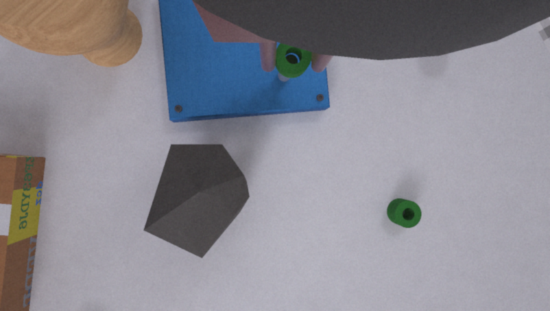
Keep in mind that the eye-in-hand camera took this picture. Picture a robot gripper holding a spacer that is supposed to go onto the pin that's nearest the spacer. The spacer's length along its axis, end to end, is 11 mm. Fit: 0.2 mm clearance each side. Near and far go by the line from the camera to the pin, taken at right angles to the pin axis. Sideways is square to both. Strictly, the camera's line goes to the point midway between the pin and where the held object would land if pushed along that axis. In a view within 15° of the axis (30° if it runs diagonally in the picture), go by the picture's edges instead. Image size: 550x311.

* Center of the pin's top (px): [290, 61]
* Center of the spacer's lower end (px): [291, 61]
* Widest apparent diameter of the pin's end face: 15 px
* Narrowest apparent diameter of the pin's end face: 14 px
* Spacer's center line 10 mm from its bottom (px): [293, 56]
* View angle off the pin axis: 18.5 degrees
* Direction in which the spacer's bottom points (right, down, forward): [-0.03, -0.07, 1.00]
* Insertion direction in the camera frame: [-0.09, 0.01, 1.00]
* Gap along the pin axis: 1 mm
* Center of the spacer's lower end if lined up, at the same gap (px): [291, 60]
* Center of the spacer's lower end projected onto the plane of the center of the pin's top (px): [291, 61]

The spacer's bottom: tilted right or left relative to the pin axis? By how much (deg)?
Right, 0.9 degrees

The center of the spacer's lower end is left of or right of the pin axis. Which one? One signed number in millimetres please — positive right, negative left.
0

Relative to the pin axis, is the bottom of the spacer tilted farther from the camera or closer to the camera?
Farther

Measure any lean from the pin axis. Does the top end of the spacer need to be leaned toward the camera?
No
